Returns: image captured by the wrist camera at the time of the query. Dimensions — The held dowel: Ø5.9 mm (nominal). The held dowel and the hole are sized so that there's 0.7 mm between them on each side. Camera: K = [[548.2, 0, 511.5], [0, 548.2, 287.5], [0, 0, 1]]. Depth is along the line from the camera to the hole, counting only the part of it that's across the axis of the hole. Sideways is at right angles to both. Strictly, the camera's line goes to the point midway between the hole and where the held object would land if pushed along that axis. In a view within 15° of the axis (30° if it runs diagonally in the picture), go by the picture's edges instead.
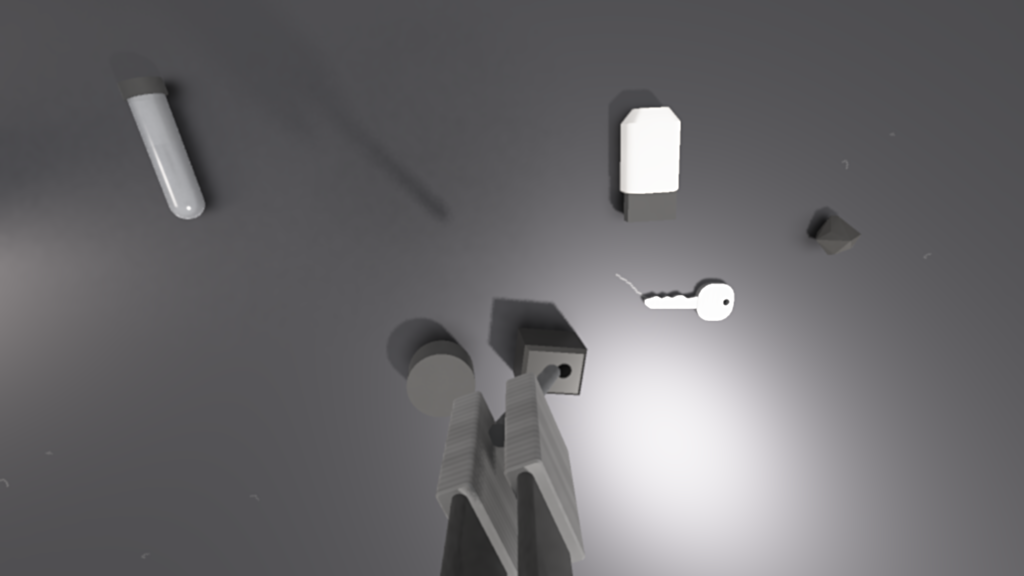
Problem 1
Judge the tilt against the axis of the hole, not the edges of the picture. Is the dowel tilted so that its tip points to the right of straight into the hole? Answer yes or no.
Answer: yes
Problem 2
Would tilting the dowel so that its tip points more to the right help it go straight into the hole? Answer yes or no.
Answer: no
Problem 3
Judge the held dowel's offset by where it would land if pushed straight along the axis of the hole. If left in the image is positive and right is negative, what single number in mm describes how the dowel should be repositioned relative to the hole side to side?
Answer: -4.5 mm
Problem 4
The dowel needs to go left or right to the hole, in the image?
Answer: Right
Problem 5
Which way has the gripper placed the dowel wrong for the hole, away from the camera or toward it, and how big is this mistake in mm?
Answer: Toward the camera, 24.0 mm.
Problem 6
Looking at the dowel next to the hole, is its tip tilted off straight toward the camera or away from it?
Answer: Its tip is tilted off away from the camera.
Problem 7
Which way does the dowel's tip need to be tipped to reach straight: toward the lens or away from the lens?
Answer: Toward the lens, by 20°.
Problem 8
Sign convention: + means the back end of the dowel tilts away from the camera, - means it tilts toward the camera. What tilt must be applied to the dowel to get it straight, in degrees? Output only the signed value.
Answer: +20
